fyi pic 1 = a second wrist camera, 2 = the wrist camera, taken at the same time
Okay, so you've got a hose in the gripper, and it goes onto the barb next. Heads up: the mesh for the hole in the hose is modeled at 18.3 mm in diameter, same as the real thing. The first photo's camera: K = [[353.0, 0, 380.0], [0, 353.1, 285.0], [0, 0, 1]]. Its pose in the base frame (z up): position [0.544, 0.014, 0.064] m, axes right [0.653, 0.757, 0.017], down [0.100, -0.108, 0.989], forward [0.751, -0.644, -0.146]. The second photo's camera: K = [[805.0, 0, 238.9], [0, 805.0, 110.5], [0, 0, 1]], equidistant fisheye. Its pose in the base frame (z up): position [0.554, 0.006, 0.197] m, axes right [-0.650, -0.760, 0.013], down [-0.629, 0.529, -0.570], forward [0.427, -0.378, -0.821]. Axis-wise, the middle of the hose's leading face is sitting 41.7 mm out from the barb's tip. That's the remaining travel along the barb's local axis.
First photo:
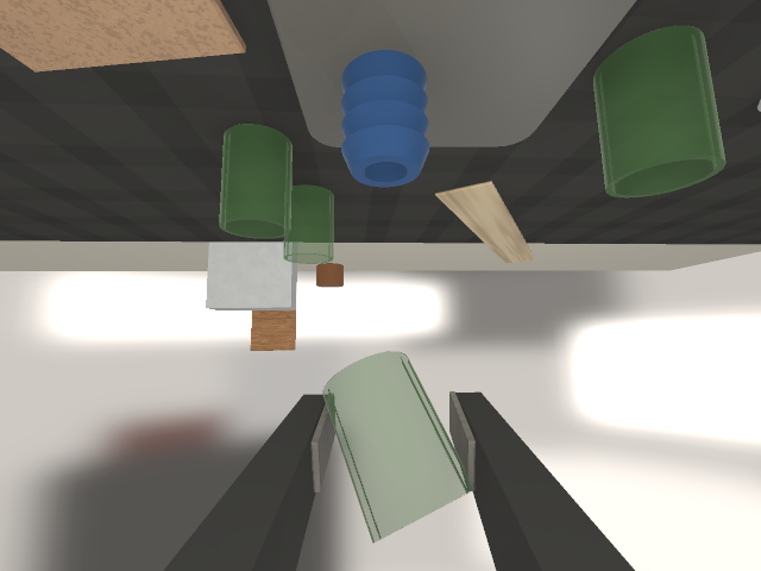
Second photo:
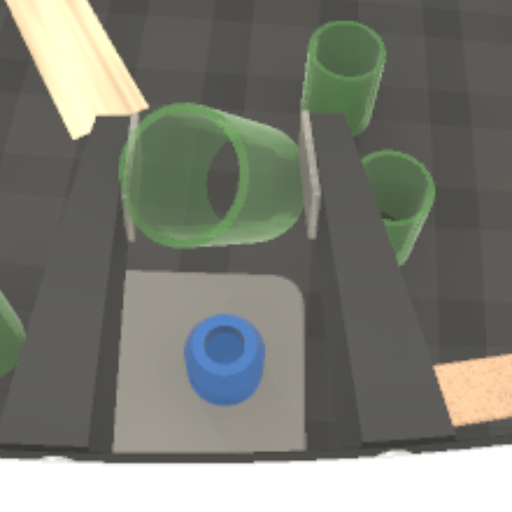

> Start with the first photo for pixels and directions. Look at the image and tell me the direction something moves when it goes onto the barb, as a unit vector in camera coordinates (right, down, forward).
[-0.02, -0.99, 0.15]
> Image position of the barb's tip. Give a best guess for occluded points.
(385, 172)
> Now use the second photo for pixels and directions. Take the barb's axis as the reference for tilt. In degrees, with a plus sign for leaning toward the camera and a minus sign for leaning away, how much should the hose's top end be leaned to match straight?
-28°
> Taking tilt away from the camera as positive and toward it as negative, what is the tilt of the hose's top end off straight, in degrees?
-28°
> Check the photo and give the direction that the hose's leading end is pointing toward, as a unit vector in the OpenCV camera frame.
[0.37, 0.12, 0.92]
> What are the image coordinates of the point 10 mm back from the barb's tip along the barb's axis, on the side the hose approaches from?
(224, 329)
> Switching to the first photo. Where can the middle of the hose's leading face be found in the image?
(366, 376)
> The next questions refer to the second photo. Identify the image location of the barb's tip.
(224, 344)
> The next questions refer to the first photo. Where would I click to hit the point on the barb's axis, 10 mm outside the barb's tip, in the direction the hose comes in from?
(386, 220)
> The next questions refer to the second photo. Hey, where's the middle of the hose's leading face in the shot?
(253, 183)
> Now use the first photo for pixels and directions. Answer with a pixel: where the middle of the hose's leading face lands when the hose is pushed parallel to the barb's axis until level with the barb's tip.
(364, 203)
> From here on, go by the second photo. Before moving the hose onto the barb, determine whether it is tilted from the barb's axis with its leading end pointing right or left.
right
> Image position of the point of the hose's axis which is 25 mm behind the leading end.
(193, 176)
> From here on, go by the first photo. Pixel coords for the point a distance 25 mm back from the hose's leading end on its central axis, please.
(414, 491)
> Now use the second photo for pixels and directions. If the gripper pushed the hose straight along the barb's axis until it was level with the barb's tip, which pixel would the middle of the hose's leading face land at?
(248, 275)
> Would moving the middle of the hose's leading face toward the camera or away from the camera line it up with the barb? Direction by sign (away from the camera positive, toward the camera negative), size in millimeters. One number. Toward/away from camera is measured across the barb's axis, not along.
-16.6
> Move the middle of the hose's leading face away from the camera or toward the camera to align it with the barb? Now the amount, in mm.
toward, 16.6 mm
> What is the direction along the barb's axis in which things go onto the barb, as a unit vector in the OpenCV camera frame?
[-0.01, 0.57, 0.82]
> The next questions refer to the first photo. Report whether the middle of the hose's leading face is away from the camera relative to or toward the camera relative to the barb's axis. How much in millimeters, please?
away, 16.6 mm
